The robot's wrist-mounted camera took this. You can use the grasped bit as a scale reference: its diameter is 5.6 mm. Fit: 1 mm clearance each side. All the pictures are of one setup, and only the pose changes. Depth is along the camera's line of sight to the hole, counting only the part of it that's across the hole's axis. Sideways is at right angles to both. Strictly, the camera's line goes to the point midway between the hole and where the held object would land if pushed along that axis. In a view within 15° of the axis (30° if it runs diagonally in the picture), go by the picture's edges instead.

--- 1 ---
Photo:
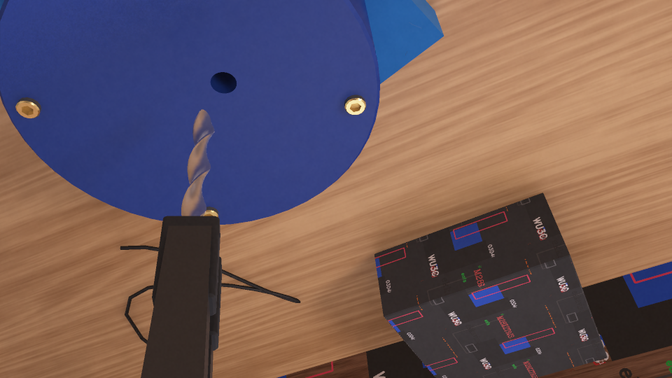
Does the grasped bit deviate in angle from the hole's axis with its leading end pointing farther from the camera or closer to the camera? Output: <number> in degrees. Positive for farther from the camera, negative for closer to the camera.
1

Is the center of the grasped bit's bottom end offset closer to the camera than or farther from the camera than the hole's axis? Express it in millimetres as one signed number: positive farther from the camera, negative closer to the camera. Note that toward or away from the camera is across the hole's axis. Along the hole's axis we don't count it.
-3

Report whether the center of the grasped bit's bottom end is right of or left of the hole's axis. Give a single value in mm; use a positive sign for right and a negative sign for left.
-4

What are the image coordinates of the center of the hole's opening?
[223, 82]

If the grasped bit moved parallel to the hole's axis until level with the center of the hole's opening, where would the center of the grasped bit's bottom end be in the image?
[210, 71]

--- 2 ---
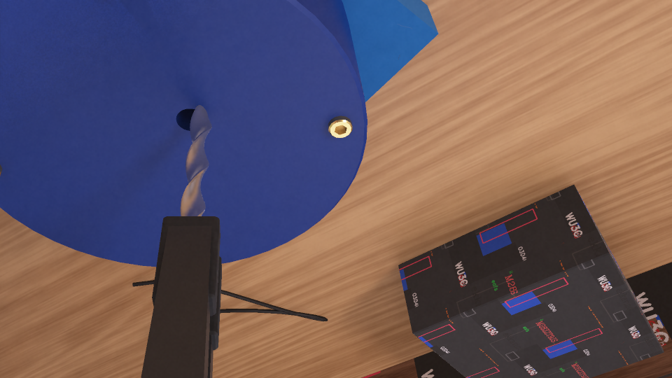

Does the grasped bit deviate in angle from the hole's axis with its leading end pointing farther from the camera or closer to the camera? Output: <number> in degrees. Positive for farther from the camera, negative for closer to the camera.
0

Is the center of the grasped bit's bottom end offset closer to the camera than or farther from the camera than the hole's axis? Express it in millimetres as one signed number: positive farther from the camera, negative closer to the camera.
-3

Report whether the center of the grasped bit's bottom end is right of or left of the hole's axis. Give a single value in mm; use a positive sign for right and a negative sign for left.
3

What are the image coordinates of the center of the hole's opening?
[190, 120]

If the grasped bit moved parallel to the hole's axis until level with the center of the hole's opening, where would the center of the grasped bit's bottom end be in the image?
[202, 112]

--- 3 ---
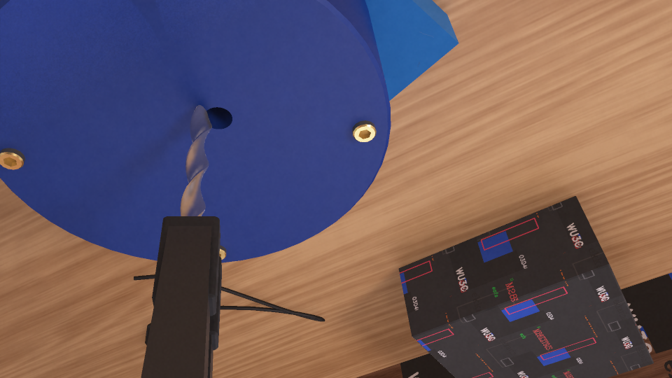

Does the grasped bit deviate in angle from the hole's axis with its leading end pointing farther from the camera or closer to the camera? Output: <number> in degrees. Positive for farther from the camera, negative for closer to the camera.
0

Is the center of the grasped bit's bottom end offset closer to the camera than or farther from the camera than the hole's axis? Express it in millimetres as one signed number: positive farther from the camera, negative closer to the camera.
-2

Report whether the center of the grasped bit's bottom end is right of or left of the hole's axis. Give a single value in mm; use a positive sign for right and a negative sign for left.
-4

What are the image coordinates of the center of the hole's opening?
[218, 118]

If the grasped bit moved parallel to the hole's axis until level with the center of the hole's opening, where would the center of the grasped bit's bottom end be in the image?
[202, 110]

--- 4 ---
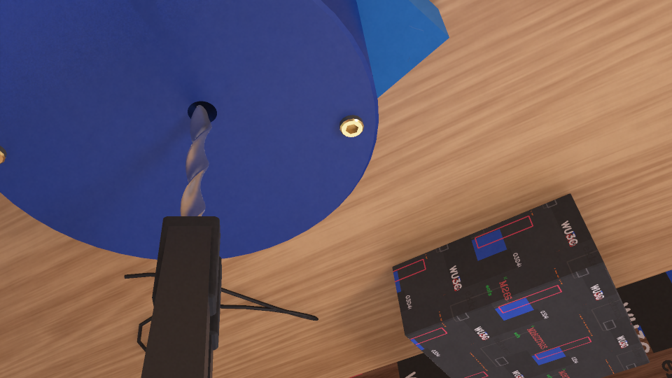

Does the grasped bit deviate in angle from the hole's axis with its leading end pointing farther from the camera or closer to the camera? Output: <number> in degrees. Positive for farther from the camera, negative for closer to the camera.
0

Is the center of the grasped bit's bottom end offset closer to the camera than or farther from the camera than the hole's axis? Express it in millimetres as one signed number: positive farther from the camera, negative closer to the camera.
0

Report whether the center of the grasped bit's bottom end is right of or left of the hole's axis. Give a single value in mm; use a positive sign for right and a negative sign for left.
0

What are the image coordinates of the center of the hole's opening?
[202, 112]

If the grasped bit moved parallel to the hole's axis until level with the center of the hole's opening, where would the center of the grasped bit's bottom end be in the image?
[202, 112]

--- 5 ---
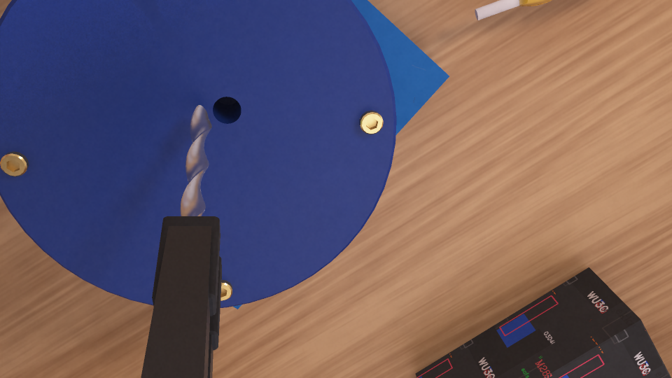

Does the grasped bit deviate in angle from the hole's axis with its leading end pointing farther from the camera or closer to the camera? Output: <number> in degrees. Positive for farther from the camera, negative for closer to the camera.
-22

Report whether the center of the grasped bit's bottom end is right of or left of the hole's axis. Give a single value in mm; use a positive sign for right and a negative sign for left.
-6

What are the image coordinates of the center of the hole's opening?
[227, 110]

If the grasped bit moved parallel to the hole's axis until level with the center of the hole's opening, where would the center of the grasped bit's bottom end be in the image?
[203, 108]

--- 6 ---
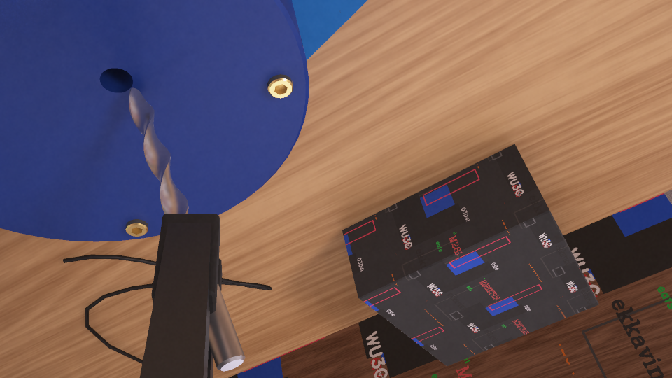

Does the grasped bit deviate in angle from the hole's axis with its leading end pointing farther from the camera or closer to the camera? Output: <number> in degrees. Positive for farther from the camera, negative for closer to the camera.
-4

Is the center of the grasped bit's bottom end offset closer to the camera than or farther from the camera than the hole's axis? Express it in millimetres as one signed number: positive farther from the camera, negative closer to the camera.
2

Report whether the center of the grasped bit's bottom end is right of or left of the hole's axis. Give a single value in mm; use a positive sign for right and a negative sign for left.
5

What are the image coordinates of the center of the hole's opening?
[116, 80]

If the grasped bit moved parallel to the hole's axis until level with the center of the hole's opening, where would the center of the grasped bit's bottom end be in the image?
[136, 89]

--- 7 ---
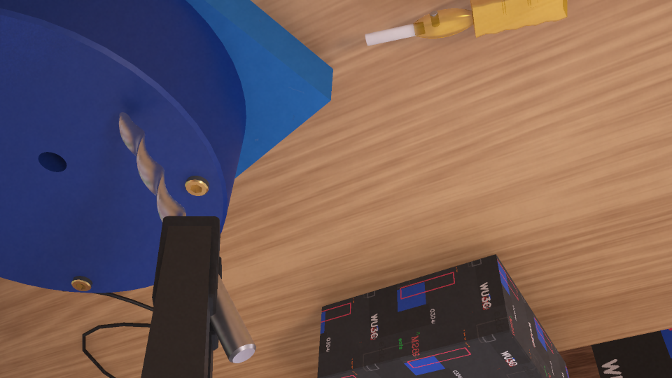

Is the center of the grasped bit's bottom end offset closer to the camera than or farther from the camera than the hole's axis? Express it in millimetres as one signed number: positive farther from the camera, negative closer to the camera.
-29

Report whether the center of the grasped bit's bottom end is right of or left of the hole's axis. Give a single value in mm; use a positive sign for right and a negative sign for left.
12

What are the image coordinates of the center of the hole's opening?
[52, 162]

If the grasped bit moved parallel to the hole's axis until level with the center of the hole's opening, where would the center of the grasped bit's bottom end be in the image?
[128, 112]

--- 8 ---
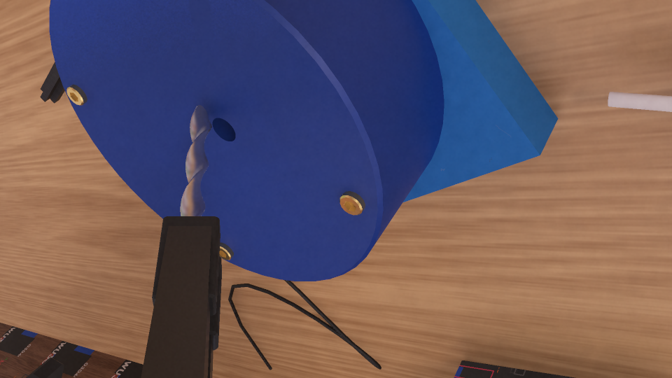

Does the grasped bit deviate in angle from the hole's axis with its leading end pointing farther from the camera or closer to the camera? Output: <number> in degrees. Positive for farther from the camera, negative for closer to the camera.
24

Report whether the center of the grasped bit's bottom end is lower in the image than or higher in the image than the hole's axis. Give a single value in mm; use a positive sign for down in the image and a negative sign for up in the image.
-7

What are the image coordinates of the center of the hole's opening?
[224, 129]

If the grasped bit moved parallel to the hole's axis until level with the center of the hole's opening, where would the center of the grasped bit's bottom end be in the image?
[205, 110]
